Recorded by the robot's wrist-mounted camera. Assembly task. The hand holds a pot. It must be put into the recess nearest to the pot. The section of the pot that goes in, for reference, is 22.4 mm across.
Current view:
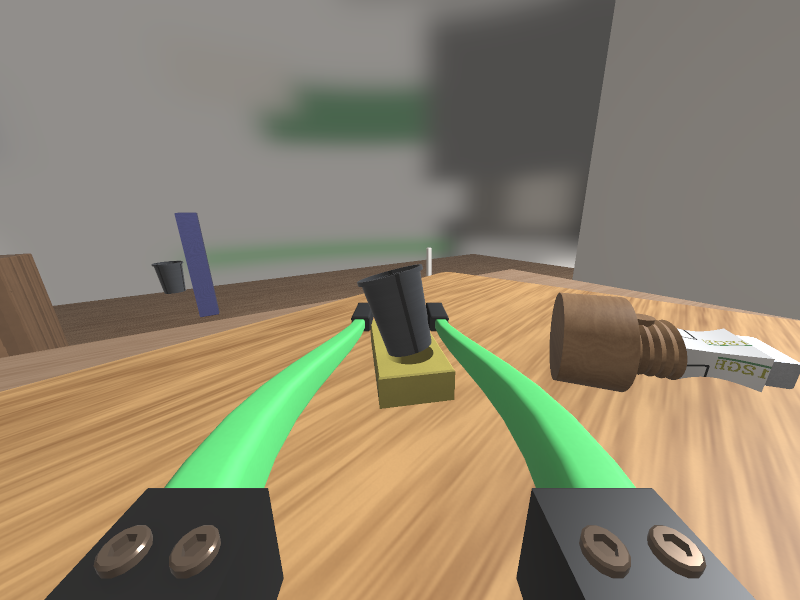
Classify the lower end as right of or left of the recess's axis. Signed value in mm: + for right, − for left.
0.3
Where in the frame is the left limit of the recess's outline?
(385, 352)
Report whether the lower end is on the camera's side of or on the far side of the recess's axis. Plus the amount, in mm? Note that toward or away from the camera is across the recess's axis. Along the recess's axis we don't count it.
Camera's side, 11.2 mm
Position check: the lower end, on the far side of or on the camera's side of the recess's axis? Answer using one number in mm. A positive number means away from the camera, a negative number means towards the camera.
-11.2
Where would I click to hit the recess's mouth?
(409, 352)
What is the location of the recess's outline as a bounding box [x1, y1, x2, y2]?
[385, 341, 433, 364]
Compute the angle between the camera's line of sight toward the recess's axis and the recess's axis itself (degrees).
63°
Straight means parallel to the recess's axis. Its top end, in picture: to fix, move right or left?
right
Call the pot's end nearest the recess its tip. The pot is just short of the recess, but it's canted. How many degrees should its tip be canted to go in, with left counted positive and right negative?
+14°
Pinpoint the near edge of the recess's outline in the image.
(409, 364)
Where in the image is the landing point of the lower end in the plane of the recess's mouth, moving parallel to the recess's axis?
(409, 362)
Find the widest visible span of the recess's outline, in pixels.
48 px
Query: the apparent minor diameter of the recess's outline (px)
23 px
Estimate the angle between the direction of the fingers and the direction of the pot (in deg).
96°
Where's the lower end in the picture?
(409, 346)
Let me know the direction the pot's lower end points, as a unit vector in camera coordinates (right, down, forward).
[0.26, 0.95, 0.18]
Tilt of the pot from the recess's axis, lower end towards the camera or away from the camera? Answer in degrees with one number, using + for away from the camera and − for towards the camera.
-6
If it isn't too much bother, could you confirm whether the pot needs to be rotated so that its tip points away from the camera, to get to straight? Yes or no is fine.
Yes
